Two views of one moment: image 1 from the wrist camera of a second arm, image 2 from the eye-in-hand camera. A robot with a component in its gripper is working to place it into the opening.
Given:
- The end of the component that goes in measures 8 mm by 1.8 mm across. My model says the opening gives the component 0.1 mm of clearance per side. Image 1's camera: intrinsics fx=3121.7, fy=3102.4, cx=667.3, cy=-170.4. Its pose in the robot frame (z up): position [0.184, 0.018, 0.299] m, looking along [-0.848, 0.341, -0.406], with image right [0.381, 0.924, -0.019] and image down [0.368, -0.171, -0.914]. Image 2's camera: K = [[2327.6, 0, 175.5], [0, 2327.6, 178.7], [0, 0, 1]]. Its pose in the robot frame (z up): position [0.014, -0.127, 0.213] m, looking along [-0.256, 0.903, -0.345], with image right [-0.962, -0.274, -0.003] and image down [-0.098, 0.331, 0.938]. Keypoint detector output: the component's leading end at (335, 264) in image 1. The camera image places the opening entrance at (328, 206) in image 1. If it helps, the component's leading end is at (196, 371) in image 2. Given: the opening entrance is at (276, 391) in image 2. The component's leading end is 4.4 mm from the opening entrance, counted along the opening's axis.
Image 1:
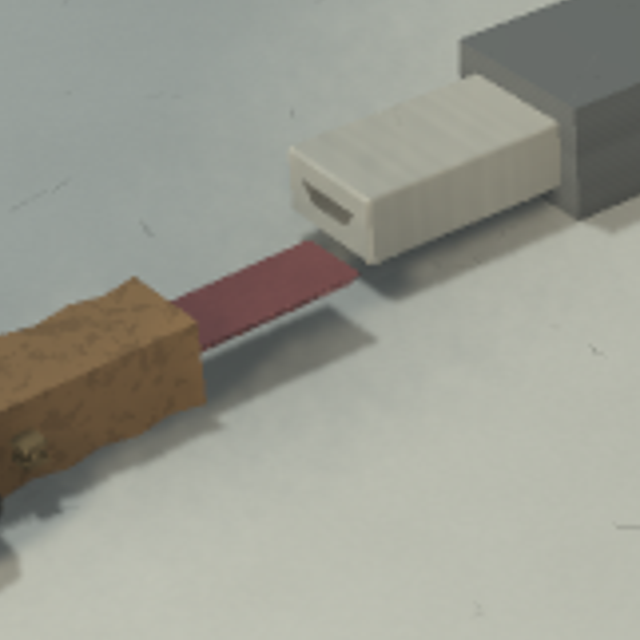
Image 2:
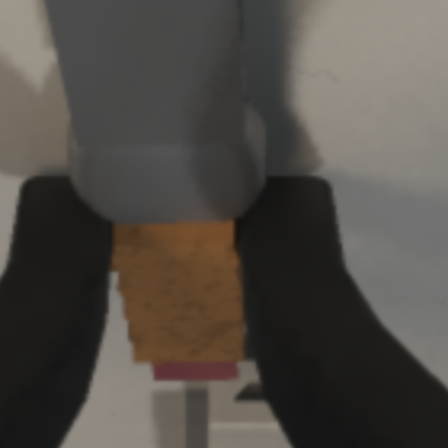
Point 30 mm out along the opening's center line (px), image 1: (33, 325)
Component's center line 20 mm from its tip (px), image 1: (141, 352)
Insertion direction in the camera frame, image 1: [0.77, -0.27, 0.57]
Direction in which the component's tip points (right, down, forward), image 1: [0.76, -0.29, 0.59]
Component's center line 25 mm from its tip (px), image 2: (185, 289)
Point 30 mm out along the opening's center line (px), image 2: (284, 299)
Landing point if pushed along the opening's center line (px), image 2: (196, 384)
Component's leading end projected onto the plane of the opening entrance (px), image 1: (376, 247)
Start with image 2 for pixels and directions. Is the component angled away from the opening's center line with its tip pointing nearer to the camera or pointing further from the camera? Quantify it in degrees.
1° nearer
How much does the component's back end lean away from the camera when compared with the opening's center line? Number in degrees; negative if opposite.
1
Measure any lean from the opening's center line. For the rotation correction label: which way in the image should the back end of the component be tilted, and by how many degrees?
Right, 2°
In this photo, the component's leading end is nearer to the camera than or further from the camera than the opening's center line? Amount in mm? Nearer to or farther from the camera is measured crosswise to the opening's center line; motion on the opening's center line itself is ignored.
1 mm further
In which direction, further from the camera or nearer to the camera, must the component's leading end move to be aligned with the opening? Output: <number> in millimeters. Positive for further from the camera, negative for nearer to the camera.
-1
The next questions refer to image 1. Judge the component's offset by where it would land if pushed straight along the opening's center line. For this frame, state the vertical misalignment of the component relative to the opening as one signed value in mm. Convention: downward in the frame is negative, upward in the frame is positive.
-5 mm
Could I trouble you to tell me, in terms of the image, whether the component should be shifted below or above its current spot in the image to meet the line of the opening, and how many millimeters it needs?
Above, 5 mm
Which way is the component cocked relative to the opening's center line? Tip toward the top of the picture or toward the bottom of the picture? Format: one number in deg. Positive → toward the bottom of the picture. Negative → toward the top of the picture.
-2
